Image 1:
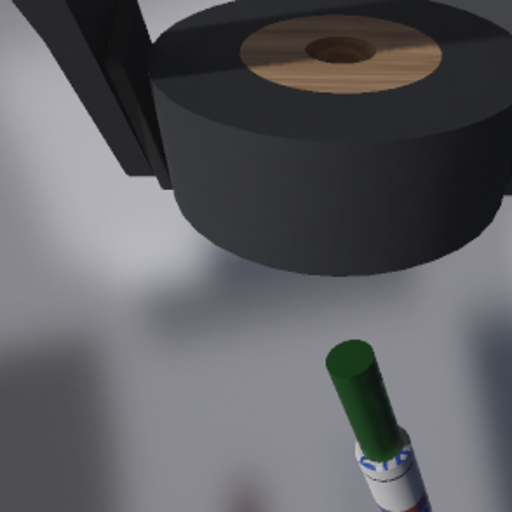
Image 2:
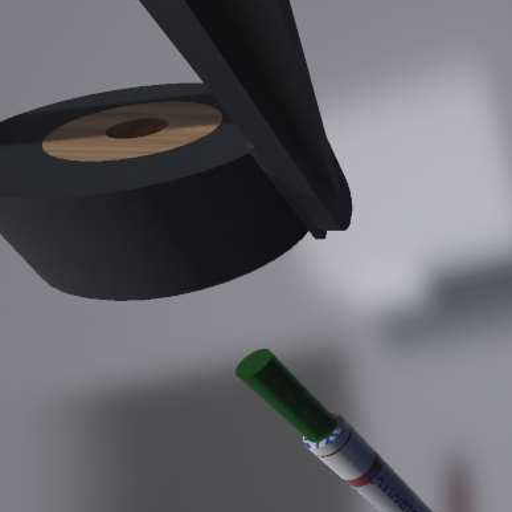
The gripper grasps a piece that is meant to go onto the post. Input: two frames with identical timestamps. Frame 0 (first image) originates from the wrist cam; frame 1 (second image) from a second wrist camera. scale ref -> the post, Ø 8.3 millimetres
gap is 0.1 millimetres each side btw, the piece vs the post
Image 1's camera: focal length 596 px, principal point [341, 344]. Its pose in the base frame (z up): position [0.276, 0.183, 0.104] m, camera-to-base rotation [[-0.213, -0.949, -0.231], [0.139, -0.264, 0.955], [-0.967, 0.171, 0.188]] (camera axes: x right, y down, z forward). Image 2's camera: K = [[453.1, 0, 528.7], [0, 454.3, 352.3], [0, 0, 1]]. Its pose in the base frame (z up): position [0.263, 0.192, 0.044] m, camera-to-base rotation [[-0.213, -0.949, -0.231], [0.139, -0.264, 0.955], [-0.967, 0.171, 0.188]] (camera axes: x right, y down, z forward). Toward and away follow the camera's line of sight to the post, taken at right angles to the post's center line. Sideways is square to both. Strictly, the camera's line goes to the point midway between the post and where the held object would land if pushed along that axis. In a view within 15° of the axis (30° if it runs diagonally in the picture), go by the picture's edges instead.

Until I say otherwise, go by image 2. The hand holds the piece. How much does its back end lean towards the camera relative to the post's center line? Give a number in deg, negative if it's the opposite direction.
12
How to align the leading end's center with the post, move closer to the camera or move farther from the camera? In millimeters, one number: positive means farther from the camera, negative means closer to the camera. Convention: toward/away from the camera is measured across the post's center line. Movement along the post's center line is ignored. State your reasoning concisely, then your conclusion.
Image 2: leading end at [193, 224], post at [253, 362]
Image 1: leading end at [338, 176], post at [349, 358]
Let g be the gap along the axis, d the offset away from image 2's camera, and s the offset to the right in image 2
s ≈ 9.7 mm
In image 2 it looks 25.3 mm out along the axis: 0.88 g + 0.48 d - 0.02 s = 25.3
In image 1 it looks 7.5 mm across the axis (right is positive): -0.53 d + 0.85 s = 7.5
Solving: g = 28.2 mm, d = 1.4 mm
So: -1.4
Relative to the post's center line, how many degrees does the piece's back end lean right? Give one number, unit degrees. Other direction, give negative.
11
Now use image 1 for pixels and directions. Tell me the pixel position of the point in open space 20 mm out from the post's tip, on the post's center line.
[315, 266]
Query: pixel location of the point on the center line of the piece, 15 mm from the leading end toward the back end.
[340, 66]
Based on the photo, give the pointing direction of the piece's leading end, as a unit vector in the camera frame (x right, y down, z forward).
[-0.02, 0.69, 0.72]
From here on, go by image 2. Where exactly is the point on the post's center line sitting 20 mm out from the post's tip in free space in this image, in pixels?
[180, 292]
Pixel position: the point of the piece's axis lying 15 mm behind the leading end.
[144, 140]
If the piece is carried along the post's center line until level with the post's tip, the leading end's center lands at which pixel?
[289, 332]
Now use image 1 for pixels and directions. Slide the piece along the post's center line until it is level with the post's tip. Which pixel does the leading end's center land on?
[380, 317]
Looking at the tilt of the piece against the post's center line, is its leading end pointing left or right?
left
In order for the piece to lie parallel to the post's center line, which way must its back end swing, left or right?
left
